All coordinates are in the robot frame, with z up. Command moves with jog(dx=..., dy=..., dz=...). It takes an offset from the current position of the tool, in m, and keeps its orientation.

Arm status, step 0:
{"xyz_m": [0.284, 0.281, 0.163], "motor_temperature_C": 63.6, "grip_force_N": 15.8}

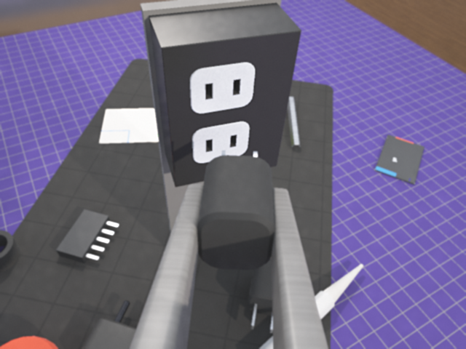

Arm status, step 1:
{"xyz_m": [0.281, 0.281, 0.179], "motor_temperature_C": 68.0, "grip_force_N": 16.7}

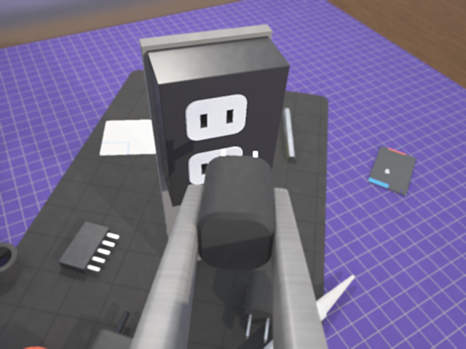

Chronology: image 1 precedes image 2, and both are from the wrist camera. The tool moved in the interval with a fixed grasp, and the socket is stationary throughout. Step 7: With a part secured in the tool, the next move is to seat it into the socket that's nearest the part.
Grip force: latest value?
16.7 N

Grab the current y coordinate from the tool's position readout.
0.281

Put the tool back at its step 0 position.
jog(dx=0.003, dy=0.000, dz=-0.016)
